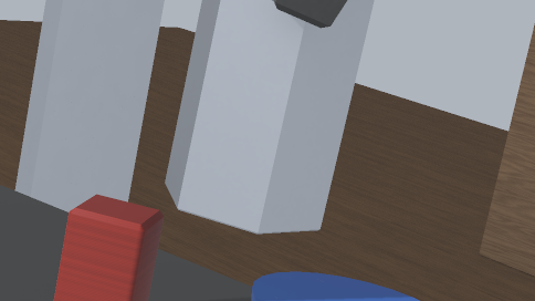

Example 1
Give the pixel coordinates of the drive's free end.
(118, 208)
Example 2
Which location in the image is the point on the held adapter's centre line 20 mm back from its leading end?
(267, 83)
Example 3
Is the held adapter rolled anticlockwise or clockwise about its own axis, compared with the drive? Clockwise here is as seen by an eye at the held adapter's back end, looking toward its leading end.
Anticlockwise
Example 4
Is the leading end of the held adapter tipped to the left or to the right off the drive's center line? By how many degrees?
0.9° left
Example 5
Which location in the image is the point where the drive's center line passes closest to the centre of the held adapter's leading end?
(123, 179)
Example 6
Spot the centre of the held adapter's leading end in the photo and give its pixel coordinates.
(240, 207)
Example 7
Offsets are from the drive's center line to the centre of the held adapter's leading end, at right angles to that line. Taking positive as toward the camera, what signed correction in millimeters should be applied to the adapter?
-3 mm
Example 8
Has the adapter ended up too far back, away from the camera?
No
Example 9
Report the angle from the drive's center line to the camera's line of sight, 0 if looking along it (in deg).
74.9
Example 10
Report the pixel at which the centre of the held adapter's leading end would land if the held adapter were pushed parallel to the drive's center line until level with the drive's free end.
(234, 236)
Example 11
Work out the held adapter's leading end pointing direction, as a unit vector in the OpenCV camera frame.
[-0.17, 0.95, 0.26]
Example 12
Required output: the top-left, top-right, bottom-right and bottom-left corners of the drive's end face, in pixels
(75, 207), (96, 194), (159, 210), (140, 224)
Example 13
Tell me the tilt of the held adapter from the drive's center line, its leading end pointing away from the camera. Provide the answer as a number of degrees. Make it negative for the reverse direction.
1.8
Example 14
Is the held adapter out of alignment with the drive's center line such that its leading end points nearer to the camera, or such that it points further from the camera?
Further
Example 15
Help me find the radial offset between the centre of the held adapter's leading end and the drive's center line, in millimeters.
19
